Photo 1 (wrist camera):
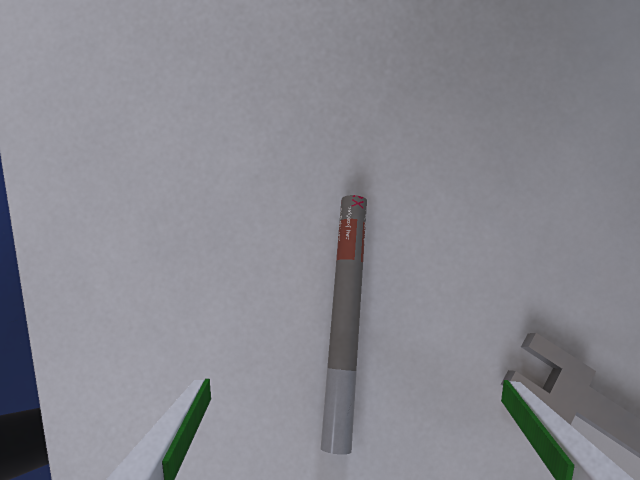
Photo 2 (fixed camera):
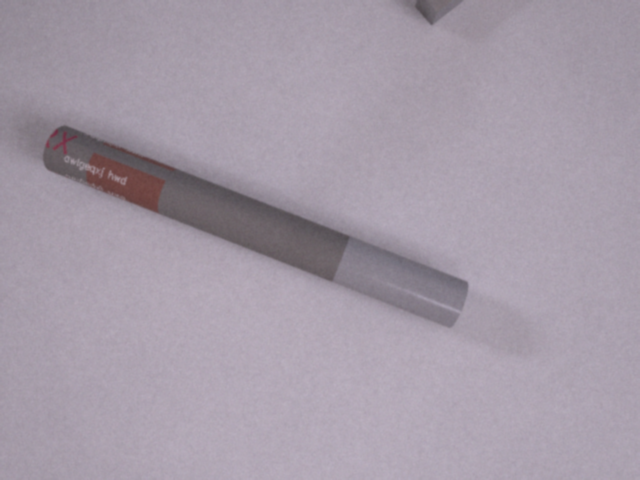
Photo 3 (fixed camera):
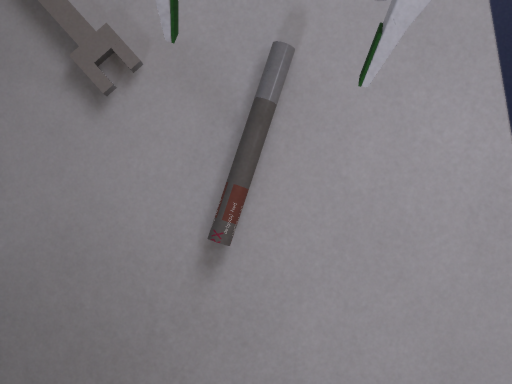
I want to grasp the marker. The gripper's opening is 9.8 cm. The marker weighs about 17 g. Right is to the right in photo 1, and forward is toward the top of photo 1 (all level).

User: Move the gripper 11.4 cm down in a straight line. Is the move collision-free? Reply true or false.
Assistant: false
